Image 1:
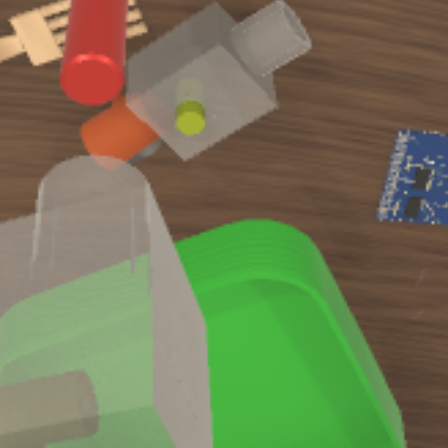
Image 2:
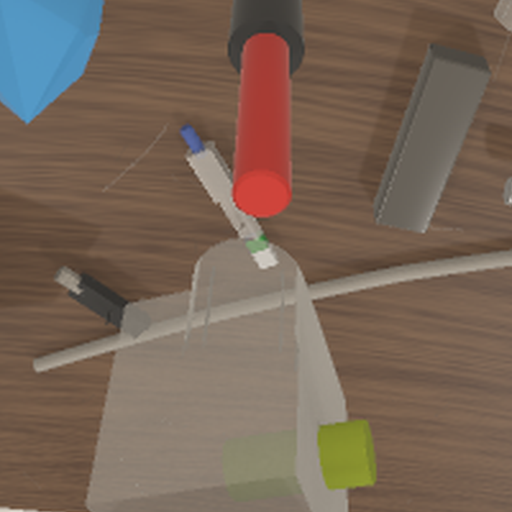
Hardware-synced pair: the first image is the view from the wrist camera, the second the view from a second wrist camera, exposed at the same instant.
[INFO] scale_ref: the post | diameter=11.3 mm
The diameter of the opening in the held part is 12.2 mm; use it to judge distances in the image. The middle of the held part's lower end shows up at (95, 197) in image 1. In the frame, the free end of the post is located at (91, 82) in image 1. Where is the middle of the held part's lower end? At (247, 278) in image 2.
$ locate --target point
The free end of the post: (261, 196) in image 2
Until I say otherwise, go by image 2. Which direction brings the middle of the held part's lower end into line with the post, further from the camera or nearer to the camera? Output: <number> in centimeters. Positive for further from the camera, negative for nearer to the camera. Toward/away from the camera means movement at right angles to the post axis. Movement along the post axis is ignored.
0.29
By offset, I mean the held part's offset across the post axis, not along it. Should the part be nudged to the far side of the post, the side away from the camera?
Yes
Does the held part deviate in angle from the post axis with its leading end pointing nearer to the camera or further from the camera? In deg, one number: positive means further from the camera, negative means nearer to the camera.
0.0
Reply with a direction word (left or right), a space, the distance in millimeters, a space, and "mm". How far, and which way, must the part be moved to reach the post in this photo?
right 1.9 mm
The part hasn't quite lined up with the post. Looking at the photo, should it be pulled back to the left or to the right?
It should be pulled back to the right.
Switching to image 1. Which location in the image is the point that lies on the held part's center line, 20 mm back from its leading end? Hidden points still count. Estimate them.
(91, 290)
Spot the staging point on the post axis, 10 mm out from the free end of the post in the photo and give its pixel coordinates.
(88, 115)
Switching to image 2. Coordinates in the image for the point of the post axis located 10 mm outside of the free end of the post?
(260, 227)
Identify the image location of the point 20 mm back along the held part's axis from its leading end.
(240, 365)
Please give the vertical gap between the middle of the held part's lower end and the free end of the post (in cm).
2.78
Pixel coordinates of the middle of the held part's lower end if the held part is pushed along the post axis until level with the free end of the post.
(252, 183)
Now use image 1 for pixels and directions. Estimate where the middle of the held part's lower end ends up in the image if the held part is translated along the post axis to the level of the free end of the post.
(102, 95)
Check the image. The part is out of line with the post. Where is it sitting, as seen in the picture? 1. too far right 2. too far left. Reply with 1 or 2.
1
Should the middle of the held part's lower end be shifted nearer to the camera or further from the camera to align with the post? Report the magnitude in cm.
0.27 cm nearer
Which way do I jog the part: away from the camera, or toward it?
toward
